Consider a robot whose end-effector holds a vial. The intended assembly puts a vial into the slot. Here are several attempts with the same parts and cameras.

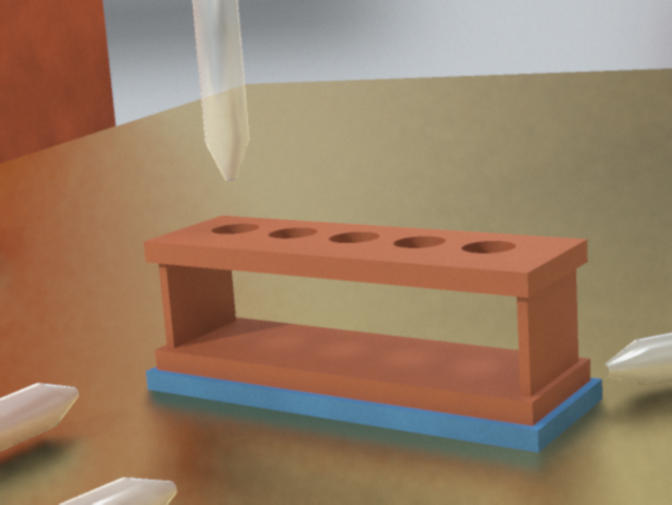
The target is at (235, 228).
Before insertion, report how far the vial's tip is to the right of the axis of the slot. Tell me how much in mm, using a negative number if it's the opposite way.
0.0
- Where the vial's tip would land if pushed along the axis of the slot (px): (235, 228)
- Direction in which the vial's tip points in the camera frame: [0.07, 0.97, 0.23]

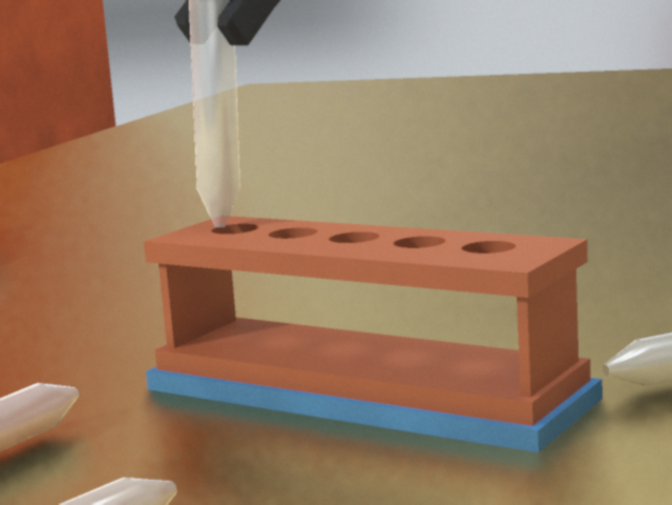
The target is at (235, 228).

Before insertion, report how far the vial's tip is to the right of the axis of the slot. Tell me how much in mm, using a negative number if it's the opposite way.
-4.6
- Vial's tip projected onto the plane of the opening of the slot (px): (220, 228)
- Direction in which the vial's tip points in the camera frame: [0.02, 0.98, 0.22]

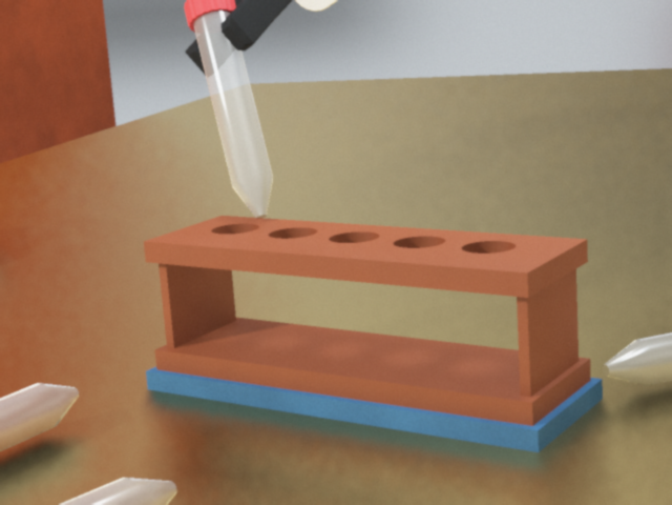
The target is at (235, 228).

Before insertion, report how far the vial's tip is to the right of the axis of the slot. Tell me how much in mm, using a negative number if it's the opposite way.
8.6
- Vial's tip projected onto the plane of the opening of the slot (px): (261, 221)
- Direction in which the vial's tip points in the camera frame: [0.24, 0.93, -0.28]

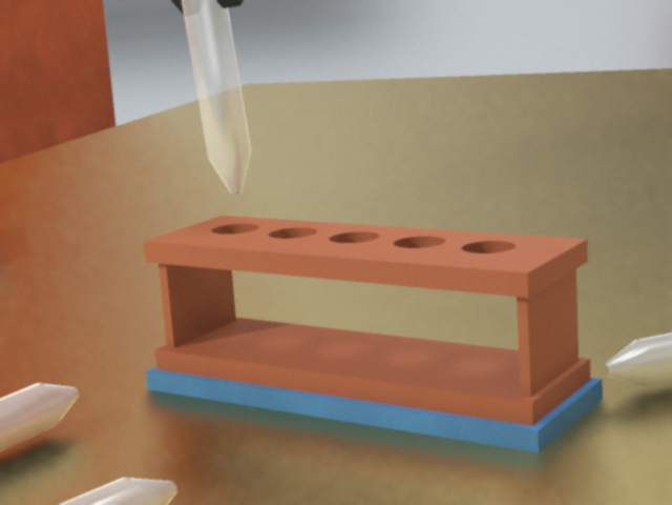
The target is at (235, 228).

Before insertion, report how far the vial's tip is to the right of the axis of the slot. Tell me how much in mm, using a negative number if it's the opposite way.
1.3
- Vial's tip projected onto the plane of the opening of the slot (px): (239, 227)
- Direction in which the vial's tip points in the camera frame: [0.15, 0.98, 0.16]

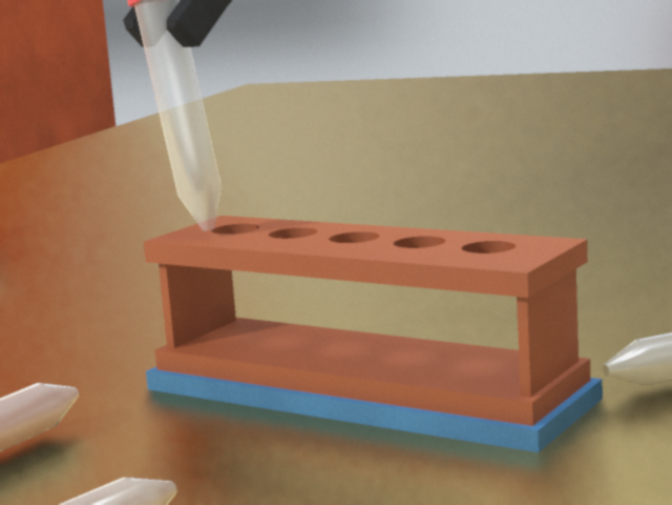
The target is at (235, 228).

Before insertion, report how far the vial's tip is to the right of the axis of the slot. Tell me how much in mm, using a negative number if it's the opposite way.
-8.1
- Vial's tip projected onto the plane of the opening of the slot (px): (209, 237)
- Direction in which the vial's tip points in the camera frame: [0.21, 0.97, 0.08]

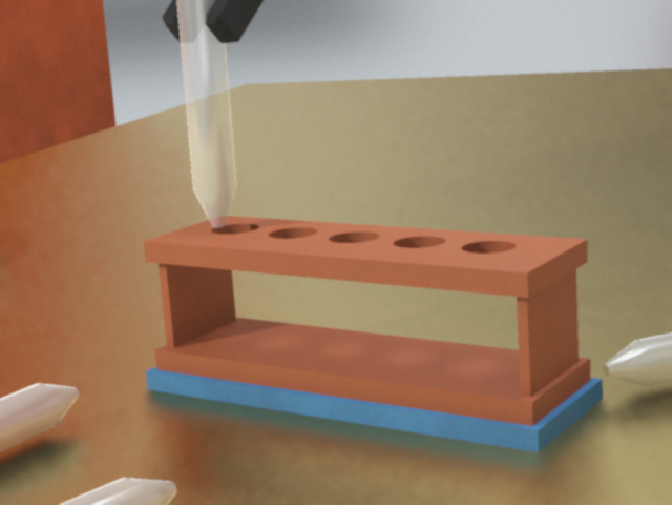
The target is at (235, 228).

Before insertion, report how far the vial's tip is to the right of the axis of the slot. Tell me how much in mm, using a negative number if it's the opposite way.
-5.1
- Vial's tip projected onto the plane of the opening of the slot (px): (218, 231)
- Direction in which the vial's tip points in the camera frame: [0.07, 0.98, 0.18]

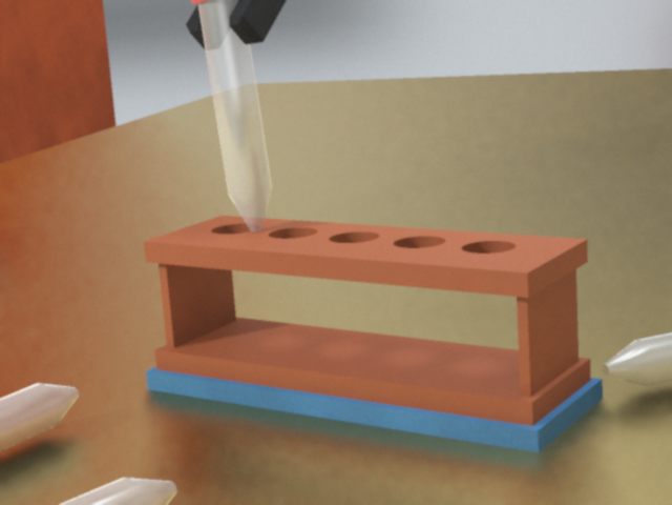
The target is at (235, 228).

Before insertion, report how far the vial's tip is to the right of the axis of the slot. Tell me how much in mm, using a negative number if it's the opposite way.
6.6
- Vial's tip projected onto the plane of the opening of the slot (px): (256, 231)
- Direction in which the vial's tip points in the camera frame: [0.14, 0.98, 0.16]

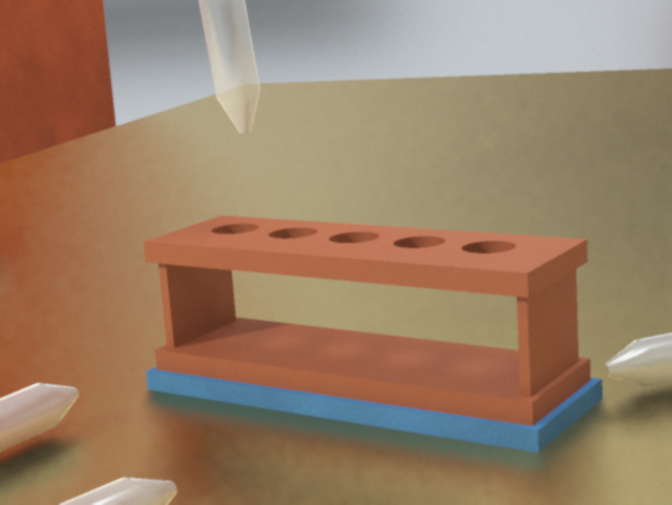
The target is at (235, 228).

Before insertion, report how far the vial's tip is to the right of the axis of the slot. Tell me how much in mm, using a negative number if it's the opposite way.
5.8
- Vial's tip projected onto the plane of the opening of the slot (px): (253, 228)
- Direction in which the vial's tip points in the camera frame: [0.16, 0.96, 0.21]
